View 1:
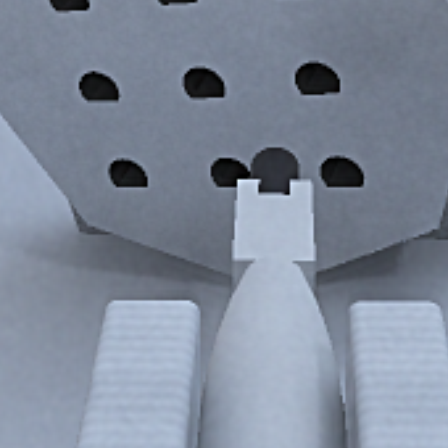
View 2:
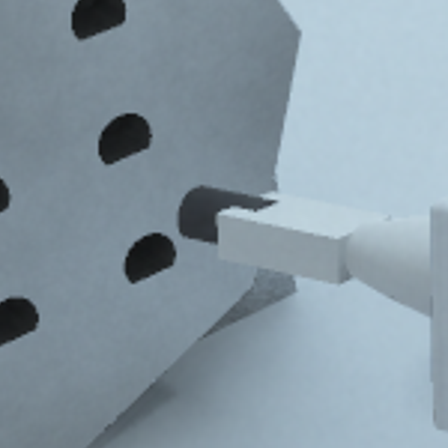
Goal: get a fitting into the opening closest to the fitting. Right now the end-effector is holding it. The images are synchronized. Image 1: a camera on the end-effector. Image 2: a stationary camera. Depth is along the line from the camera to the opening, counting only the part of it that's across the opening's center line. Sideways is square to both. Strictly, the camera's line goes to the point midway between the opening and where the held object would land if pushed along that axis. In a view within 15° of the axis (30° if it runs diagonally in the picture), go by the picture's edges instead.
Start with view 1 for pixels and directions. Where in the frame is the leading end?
x=274, y=167

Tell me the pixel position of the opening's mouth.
x=317, y=82

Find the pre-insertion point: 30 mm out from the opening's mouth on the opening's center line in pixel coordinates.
x=242, y=229

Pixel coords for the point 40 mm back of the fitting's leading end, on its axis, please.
x=272, y=407

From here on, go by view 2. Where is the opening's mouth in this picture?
x=125, y=141

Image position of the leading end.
x=196, y=214

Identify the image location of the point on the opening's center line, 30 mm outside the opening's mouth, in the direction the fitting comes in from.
x=280, y=238

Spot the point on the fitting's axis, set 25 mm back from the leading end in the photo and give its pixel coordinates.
x=391, y=255

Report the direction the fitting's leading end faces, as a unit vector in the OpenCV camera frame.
[-0.89, -0.15, 0.43]

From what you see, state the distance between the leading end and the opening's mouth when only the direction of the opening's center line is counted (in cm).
1.59 cm

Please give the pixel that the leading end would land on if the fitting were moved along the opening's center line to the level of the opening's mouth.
x=116, y=163

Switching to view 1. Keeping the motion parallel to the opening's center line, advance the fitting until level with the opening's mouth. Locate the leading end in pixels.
x=311, y=96

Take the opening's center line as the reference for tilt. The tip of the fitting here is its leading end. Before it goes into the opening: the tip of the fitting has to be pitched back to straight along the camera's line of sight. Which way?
Toward the lens

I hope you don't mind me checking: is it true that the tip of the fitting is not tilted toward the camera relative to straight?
Yes

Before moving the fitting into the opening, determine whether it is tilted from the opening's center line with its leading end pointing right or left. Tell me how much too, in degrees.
Left, 14°

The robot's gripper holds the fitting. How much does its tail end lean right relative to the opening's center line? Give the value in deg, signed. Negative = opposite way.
+14

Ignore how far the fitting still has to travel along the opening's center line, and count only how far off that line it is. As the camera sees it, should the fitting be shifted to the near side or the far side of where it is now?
the near side

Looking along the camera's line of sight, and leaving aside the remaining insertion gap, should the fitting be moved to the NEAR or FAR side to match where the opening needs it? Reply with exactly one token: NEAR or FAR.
NEAR

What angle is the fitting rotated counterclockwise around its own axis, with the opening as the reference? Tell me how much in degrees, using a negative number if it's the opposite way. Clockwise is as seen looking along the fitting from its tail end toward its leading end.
-14

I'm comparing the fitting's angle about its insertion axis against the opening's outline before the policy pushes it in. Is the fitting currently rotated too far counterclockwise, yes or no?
No.
